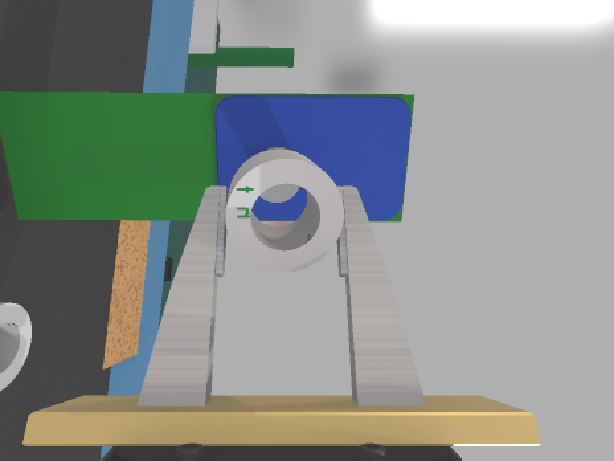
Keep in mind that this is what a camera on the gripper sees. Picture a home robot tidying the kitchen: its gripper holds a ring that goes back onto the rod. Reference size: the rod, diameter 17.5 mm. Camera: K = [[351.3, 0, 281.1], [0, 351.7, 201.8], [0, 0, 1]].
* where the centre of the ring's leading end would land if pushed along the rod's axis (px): (278, 185)
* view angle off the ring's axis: 16.1 degrees
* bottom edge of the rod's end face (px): (276, 202)
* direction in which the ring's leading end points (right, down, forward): [-0.11, -0.27, 0.96]
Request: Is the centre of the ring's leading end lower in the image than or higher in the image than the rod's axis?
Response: lower
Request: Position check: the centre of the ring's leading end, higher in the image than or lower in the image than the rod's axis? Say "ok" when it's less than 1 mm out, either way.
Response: lower
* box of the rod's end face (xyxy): [252, 154, 300, 202]
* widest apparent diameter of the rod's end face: 49 px
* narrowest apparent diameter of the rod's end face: 48 px
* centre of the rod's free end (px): (276, 179)
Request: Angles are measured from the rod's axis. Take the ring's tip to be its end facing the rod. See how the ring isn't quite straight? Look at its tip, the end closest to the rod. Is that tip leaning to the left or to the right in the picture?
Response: Left
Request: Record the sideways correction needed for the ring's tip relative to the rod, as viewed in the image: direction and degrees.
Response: Right, 6.1°
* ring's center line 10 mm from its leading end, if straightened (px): (278, 207)
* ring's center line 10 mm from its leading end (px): (281, 208)
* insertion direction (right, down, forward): [0.00, -0.27, 0.96]
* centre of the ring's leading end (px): (278, 198)
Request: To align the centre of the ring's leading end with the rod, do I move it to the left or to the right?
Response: left
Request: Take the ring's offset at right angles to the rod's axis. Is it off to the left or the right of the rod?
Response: right
